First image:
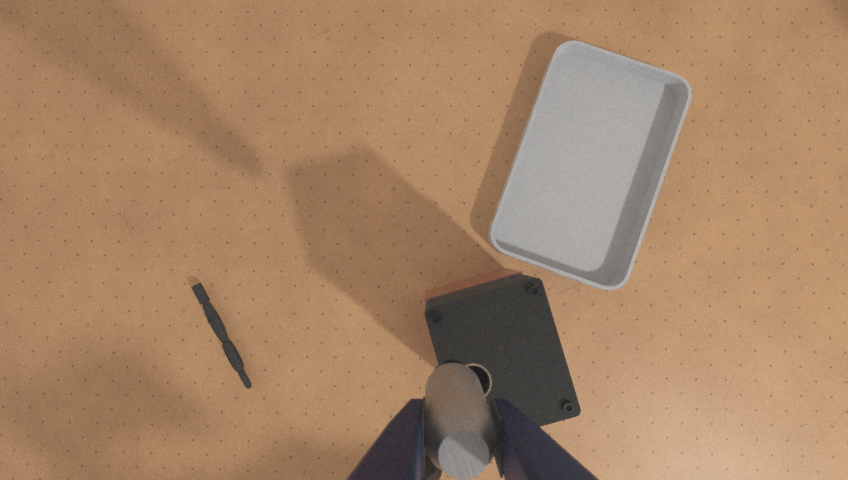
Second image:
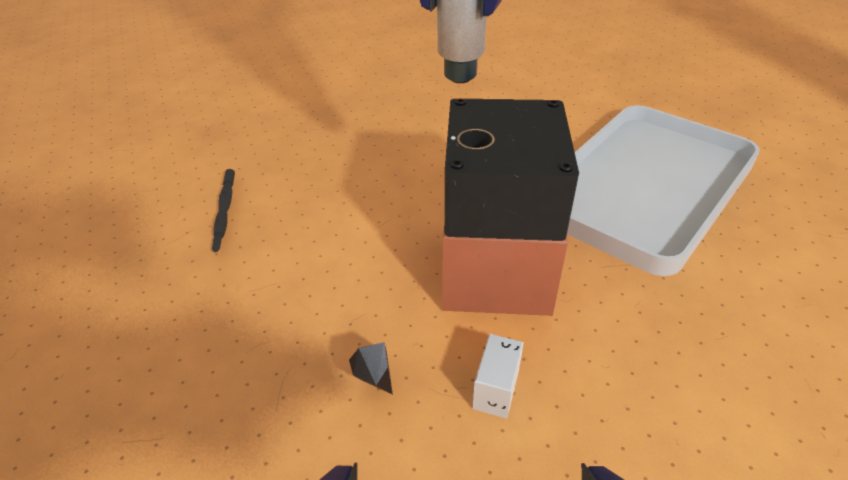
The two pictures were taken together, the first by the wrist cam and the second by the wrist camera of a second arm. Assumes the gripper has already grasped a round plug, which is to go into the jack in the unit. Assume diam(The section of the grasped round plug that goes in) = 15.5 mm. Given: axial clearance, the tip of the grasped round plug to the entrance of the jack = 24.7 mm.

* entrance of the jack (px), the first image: (473, 382)
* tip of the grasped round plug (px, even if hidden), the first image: (450, 375)
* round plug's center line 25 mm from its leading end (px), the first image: (455, 404)
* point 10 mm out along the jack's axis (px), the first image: (475, 389)
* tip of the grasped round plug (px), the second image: (460, 77)
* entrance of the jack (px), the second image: (475, 138)
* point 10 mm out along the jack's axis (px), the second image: (476, 120)
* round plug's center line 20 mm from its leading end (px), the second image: (461, 37)
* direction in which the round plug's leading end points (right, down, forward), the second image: [0.03, 0.69, 0.72]
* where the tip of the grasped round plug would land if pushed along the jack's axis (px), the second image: (459, 123)
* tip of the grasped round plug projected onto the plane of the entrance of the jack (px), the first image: (448, 359)
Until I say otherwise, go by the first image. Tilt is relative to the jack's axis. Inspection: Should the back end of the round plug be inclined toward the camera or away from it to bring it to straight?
The back end should be inclined 5° toward the camera.
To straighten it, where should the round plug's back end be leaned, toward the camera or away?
It should be leaned toward the camera.
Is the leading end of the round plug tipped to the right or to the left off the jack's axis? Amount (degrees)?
0°
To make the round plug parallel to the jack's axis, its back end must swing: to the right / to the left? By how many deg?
0°
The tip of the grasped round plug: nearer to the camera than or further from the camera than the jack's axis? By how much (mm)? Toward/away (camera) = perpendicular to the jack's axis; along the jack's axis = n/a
13.3 mm nearer
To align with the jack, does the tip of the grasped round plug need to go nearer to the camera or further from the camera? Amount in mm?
13.3 mm further
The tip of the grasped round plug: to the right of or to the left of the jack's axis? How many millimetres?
9.1 mm left
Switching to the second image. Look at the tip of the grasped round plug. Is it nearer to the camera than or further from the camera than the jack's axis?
further
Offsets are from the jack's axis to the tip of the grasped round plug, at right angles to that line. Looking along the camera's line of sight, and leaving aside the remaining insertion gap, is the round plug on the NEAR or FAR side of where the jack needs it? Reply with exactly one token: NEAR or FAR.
FAR
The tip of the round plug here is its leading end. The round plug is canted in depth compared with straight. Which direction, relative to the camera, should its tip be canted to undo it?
Toward the camera
